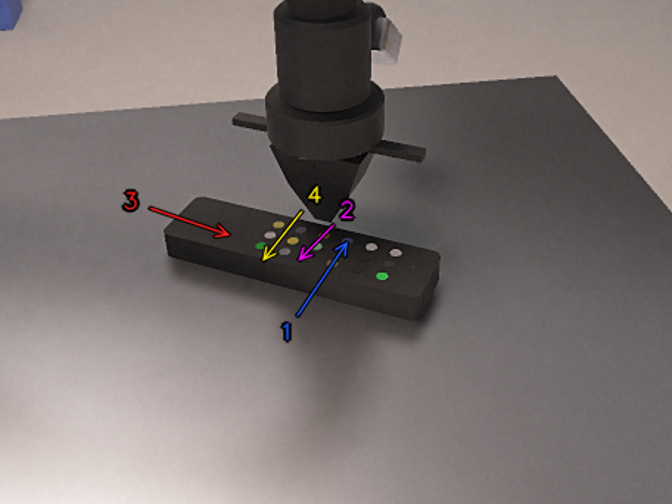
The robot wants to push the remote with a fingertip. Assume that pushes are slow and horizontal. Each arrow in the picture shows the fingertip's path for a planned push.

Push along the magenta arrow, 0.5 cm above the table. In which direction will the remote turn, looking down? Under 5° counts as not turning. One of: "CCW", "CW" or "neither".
neither
